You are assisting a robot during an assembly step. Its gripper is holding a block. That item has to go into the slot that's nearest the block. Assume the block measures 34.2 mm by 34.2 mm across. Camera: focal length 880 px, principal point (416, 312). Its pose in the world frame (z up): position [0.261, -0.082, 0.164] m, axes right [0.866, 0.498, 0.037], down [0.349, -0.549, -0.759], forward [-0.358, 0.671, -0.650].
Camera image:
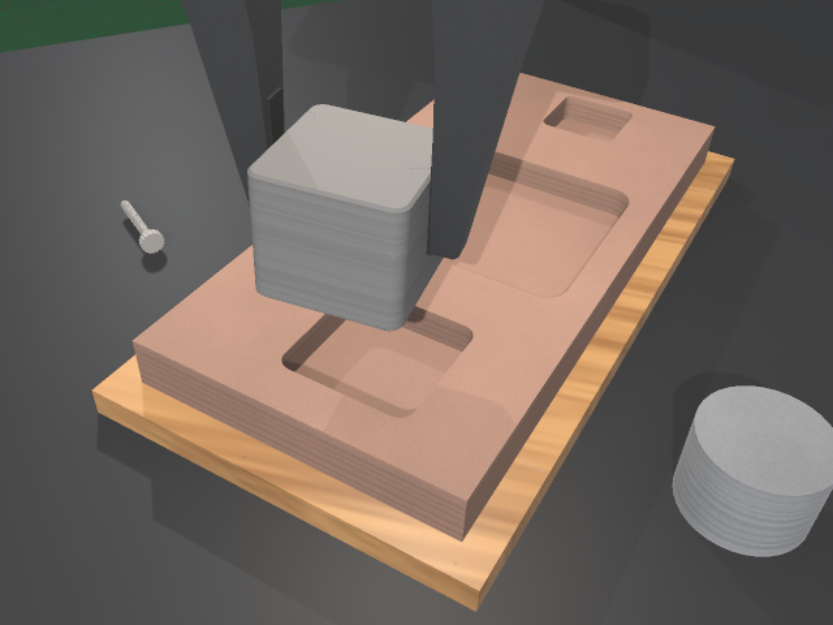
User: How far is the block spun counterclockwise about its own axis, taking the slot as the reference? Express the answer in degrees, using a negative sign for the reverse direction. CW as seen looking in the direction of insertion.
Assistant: 10
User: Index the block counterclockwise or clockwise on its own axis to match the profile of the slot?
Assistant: Clockwise
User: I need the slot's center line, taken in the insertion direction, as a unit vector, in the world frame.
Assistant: [0.00, 0.00, -1.00]
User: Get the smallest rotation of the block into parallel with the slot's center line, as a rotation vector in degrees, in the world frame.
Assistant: [1, -1, 0]
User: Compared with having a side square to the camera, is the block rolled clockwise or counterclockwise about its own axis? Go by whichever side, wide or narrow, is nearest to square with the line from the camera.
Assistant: Clockwise
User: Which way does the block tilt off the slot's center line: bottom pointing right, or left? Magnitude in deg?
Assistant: 1° left
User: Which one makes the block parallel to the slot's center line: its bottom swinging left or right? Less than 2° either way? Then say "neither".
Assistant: neither
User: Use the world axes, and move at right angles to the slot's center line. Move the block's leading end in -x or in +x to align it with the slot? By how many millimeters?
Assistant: 7.2 mm +x
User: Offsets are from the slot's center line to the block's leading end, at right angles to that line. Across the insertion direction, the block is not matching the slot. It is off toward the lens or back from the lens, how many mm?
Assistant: Back from the lens, 4.2 mm.
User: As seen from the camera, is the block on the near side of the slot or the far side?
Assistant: far
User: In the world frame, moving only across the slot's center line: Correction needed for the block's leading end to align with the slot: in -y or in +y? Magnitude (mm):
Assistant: 0.4 mm -y
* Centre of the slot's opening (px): (379, 346)
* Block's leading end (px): (354, 270)
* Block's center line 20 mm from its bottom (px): (355, 195)
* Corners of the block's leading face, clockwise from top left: (318, 216), (446, 249), (396, 333), (254, 293)
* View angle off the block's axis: 53°
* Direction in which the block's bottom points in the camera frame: [-0.06, 0.77, 0.64]
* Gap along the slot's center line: 19.5 mm
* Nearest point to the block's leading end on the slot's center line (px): (380, 282)
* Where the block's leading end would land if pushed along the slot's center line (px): (355, 334)
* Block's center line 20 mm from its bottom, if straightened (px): (353, 195)
